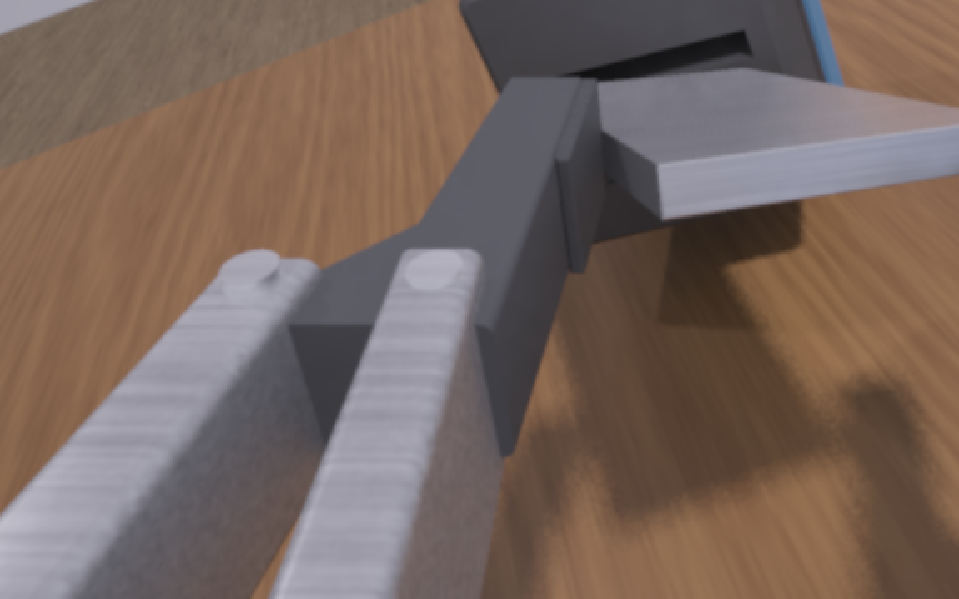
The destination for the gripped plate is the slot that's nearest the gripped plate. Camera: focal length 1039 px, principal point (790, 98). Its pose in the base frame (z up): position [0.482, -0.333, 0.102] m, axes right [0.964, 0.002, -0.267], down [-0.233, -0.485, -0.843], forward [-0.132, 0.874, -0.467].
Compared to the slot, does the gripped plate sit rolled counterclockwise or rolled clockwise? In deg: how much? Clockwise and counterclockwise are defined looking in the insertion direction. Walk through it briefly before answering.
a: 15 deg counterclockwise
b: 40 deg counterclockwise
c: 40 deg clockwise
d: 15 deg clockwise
Across its tip, its midline runs from (643, 78) to (646, 106)
Matched to the slot, that would run from (640, 79) to (650, 105)
So it's rolled about 15° clockwise
So: d
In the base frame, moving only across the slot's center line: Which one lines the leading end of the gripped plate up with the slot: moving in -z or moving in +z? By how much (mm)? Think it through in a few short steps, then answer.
Move right ≈ 0.0 mm, along [0.85, 0.00, -0.53]
Move away from the camera ≈ 0.3 mm, along [-0.53, 0.00, -0.85]
z: 0.0 × -0.53 + 0.3 × -0.85 = -0.3 mm
So: -z, 0.3 mm
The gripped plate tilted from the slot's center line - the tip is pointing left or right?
Left
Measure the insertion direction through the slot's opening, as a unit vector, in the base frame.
[0.00, 1.00, 0.00]
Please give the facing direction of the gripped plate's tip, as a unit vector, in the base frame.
[-0.44, 0.86, -0.27]
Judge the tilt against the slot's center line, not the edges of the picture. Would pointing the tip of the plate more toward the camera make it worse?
No
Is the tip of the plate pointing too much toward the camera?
No
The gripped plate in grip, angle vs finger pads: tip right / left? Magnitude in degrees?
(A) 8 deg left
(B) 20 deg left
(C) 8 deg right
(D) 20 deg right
B
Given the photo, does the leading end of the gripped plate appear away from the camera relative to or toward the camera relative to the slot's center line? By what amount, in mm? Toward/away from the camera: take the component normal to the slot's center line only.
Toward, 0.3 mm
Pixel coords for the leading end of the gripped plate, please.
(645, 92)
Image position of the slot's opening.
(651, 67)
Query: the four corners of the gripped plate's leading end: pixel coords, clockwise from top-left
(537, 89), (743, 68), (745, 95), (540, 118)
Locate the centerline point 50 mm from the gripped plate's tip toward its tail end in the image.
(726, 122)
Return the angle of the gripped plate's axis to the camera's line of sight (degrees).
13 deg
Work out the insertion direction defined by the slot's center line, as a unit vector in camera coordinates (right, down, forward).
[0.00, -0.49, 0.87]
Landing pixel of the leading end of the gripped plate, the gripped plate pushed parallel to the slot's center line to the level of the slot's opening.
(651, 66)
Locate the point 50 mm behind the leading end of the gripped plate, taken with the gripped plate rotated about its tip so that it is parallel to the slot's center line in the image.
(599, 266)
